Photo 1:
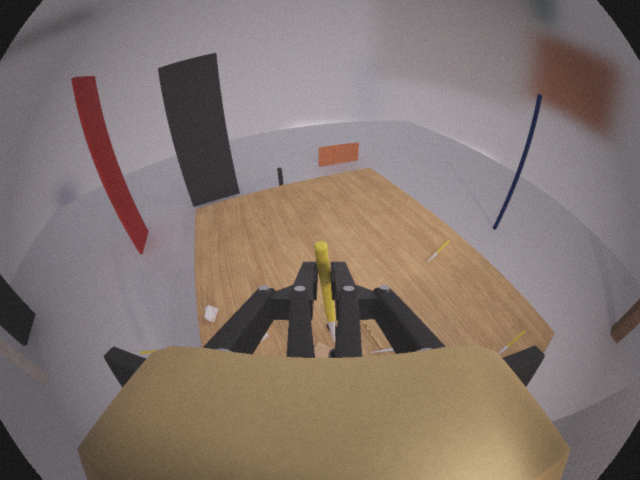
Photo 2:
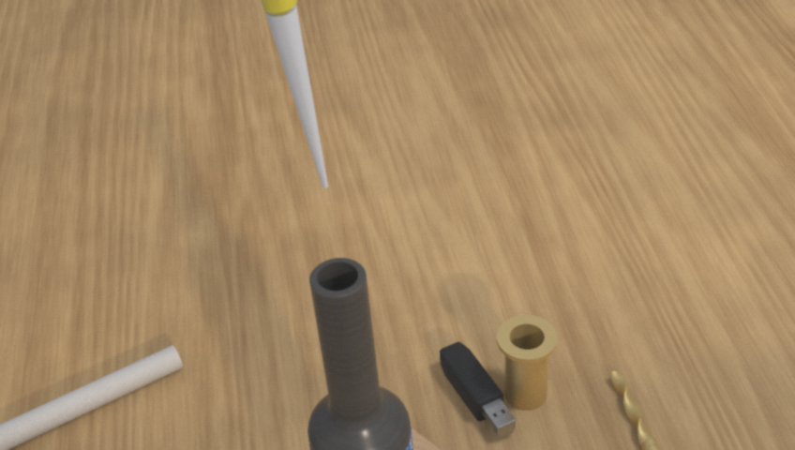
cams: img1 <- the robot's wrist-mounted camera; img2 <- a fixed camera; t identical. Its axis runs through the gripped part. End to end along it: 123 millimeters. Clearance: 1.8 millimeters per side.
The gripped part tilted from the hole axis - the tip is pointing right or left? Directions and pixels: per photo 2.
Right
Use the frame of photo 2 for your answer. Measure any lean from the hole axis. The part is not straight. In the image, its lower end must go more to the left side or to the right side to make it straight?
left
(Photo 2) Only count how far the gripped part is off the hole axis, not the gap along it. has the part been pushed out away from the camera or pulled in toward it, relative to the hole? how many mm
pushed out away from the camera, 5 mm
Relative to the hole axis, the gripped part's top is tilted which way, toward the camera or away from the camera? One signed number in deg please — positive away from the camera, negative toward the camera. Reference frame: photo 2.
2
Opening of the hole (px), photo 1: (335, 354)
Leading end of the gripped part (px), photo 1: (334, 341)
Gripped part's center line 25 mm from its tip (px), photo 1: (332, 330)
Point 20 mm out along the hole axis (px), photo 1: (336, 347)
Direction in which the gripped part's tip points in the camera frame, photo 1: [0.11, 0.74, 0.66]
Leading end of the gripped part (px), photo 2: (325, 186)
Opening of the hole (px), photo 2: (337, 276)
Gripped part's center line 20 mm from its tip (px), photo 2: (306, 112)
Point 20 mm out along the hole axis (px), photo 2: (328, 211)
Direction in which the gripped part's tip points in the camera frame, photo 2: [0.15, 0.76, 0.64]
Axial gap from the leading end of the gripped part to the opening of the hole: 24 mm
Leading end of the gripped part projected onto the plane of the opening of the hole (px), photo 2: (336, 263)
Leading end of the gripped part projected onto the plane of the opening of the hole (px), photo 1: (333, 350)
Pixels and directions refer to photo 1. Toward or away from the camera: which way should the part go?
Toward the camera
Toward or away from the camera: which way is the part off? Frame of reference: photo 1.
Away from the camera
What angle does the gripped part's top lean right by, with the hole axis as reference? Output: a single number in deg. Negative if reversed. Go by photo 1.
-5
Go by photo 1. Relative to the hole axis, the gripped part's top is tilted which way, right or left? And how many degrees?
Left, 5 deg
